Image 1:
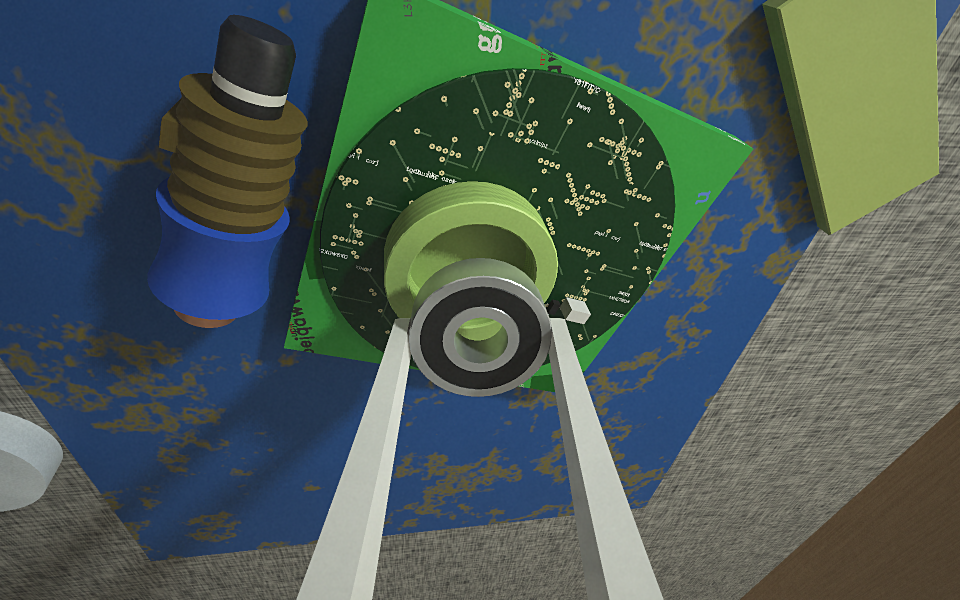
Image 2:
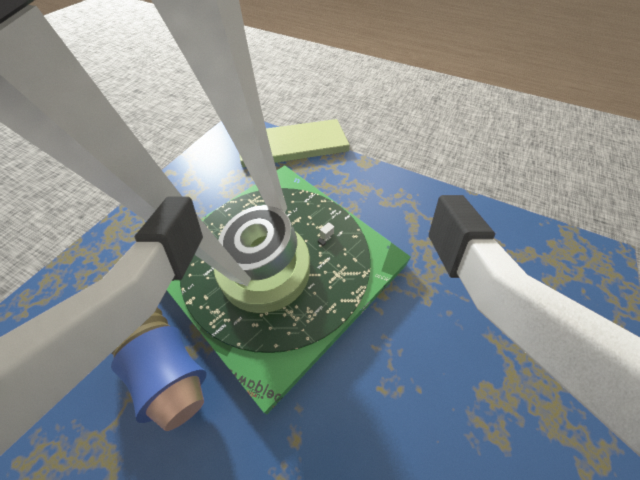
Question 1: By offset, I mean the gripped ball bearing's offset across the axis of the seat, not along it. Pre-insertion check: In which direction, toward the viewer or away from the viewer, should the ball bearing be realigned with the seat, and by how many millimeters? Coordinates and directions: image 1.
Toward the viewer, 2.7 mm

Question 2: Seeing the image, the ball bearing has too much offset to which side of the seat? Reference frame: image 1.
The left

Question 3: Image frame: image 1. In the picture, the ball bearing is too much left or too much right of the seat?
Too much left

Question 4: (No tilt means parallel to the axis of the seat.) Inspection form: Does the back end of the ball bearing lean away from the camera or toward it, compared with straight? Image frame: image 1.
The back end leans 12° toward the camera.

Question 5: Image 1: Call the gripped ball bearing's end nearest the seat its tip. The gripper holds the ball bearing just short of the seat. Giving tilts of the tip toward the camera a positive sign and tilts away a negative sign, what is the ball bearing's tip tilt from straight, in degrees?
-12°

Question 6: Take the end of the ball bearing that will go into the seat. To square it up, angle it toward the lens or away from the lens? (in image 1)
Toward the lens

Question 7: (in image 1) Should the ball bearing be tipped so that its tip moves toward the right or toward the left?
Its tip should move toward the left.

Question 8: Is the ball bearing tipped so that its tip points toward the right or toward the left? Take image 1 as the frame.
Its tip points toward the right.

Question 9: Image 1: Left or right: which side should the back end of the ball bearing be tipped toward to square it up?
Right
